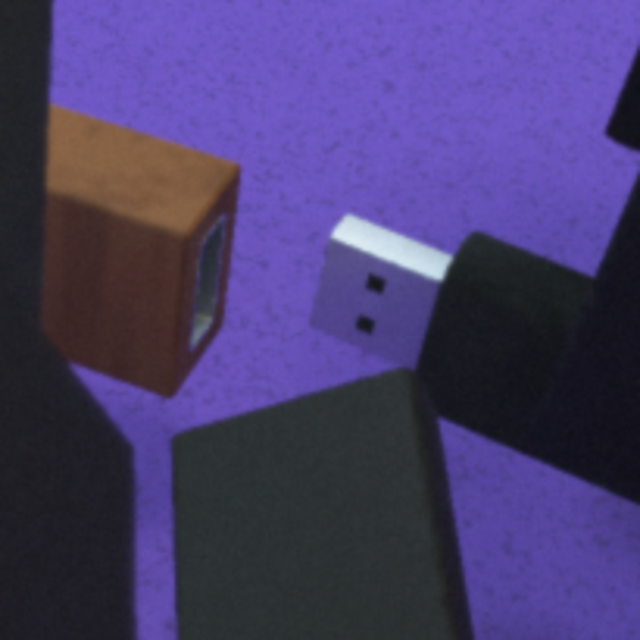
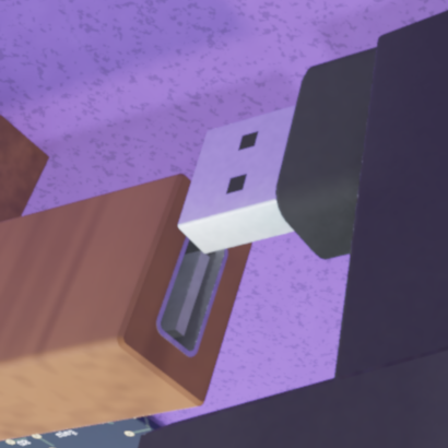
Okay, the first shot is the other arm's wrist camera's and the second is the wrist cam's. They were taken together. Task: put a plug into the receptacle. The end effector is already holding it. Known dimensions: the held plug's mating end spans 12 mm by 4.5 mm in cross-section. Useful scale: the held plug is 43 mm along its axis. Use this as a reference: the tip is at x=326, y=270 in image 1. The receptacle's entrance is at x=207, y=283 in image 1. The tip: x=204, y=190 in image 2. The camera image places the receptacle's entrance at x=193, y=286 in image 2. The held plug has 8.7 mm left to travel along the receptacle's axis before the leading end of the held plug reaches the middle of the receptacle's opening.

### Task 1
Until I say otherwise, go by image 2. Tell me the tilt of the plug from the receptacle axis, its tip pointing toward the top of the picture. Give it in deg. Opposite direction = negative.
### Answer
-1
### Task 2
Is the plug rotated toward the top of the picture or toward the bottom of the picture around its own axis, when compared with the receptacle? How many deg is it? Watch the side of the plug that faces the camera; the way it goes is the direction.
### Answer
0 degrees
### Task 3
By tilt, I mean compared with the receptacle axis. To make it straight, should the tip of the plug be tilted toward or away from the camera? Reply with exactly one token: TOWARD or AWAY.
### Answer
AWAY
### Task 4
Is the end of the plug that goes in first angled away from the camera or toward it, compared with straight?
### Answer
toward
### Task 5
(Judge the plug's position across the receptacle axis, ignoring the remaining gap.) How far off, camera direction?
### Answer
6 mm too close to the camera.
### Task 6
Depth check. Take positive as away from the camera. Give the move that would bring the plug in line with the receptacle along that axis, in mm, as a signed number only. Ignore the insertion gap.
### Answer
+6
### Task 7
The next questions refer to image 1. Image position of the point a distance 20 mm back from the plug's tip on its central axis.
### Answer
x=515, y=349
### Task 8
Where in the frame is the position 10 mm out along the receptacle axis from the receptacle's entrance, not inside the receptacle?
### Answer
x=303, y=316
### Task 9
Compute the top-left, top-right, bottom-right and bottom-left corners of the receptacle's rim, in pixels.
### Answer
x=223, y=215, x=212, y=318, x=190, y=349, x=201, y=245
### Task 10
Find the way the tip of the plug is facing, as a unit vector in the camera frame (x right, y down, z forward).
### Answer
[-0.88, -0.37, 0.32]
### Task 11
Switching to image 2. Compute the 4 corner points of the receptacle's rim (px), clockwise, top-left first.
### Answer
x=195, y=221, x=225, y=249, x=192, y=354, x=158, y=326
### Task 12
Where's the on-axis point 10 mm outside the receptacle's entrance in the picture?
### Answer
x=273, y=268
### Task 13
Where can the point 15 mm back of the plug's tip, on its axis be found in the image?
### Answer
x=342, y=153
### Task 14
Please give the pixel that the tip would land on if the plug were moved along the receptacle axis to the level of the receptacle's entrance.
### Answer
x=134, y=209
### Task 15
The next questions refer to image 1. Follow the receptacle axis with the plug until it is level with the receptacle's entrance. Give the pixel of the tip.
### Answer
x=246, y=243
